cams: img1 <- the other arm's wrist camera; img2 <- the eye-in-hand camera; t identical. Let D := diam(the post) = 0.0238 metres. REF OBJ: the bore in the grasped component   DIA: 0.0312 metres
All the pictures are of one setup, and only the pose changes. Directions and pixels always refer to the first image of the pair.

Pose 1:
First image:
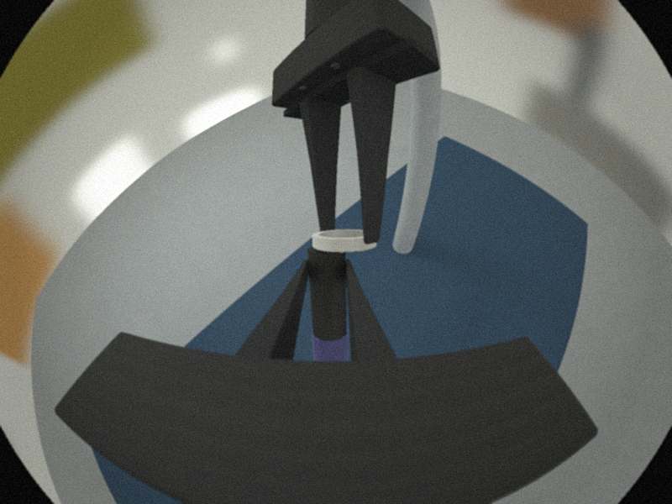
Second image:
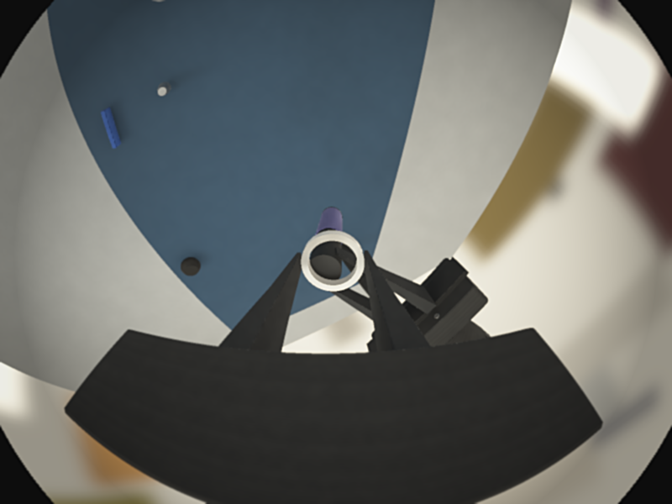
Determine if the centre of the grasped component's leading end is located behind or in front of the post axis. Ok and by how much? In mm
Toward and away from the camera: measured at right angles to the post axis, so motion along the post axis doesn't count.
Behind, 0.6 mm
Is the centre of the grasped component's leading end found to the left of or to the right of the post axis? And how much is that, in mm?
Right, 11.3 mm
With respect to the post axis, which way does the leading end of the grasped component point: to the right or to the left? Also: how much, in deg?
0°
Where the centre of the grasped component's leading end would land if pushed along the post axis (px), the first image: (344, 247)

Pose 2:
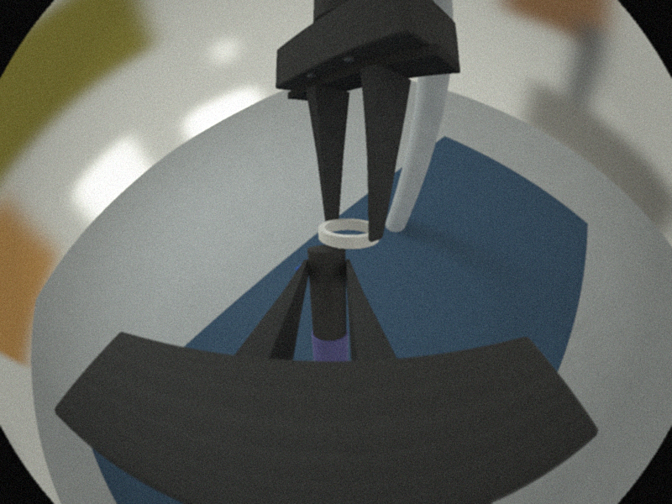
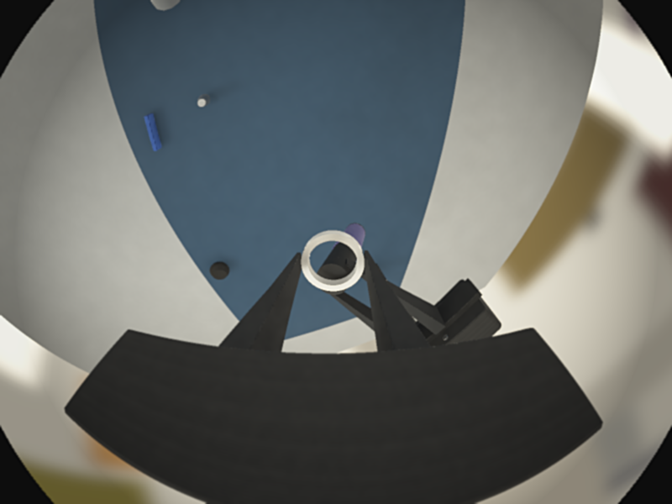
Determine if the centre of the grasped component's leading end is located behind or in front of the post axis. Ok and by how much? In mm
Behind, 9.1 mm
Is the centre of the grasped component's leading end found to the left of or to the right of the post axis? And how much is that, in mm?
Right, 14.5 mm
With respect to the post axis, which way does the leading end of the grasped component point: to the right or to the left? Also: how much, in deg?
Left, 2°
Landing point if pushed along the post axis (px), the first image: (349, 244)

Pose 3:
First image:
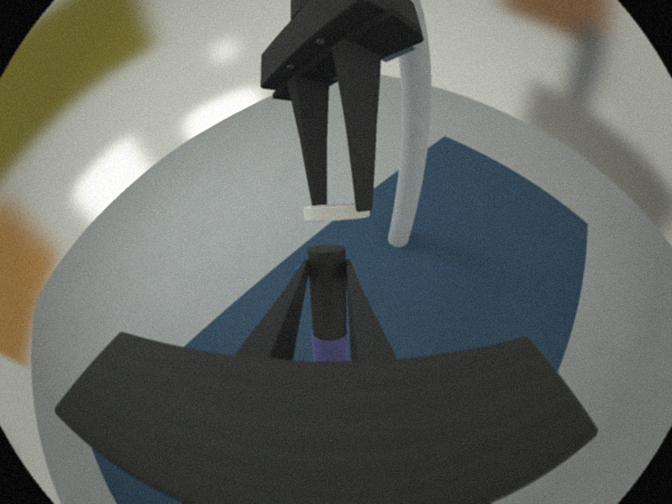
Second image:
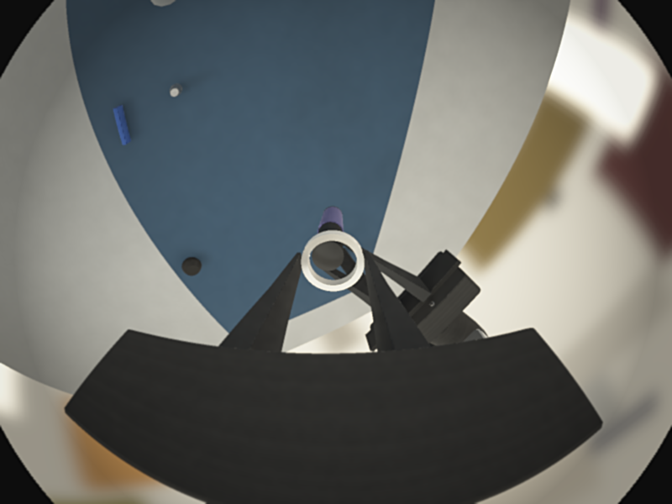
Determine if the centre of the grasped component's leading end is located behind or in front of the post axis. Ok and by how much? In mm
In front, 0.3 mm
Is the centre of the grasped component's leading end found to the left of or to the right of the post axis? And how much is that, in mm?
Right, 7.1 mm
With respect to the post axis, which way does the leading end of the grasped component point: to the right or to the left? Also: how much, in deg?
Right, 2°
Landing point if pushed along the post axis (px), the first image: (337, 248)

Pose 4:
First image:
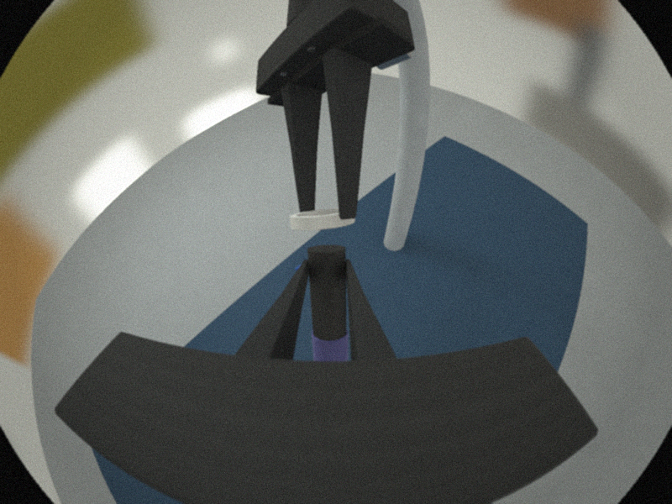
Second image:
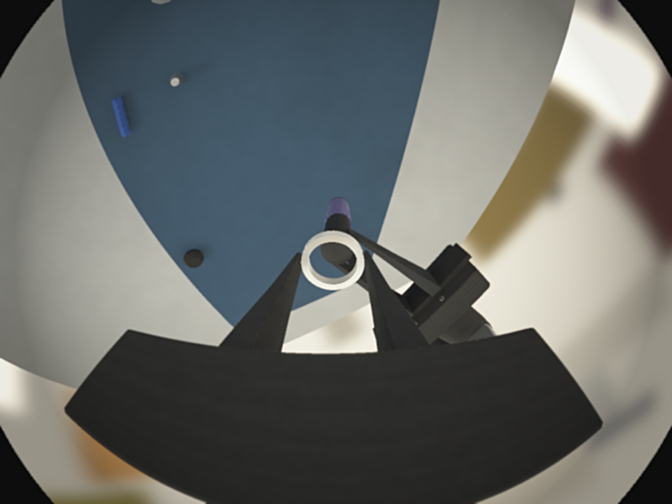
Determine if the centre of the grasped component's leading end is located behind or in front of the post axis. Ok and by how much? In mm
Behind, 1.9 mm
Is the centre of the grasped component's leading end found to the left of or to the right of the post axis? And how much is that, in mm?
Left, 1.7 mm
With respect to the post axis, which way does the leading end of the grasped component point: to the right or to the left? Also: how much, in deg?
Right, 4°
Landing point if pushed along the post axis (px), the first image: (323, 247)

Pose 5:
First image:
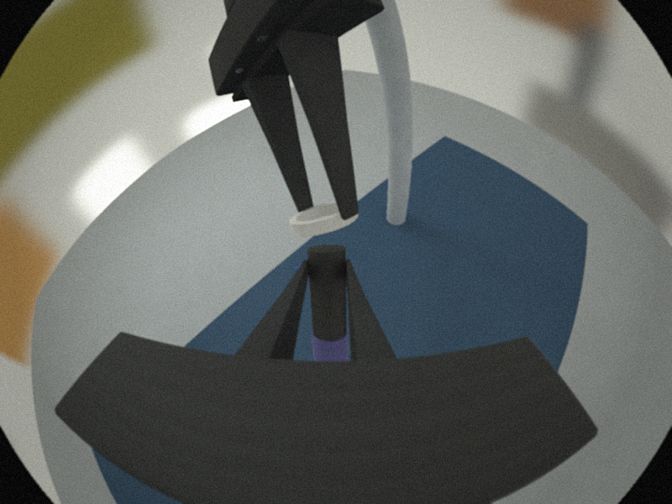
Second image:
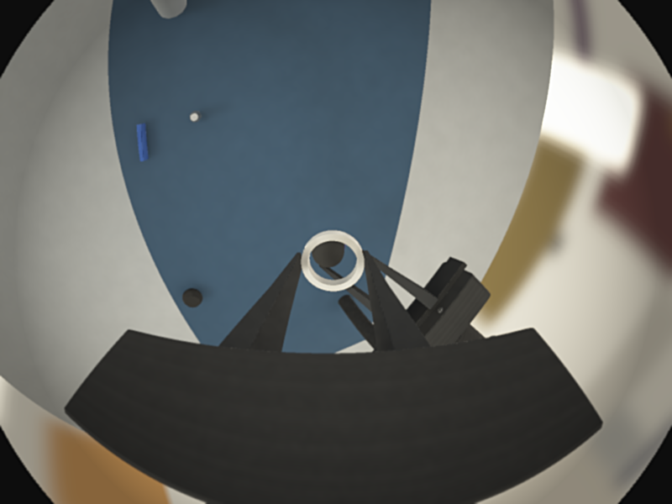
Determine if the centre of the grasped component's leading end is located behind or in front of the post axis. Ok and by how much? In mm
In front, 5.7 mm
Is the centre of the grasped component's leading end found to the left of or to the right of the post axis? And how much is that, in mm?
Left, 0.3 mm
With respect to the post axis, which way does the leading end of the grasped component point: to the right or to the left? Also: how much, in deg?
Right, 13°
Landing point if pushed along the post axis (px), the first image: (326, 250)
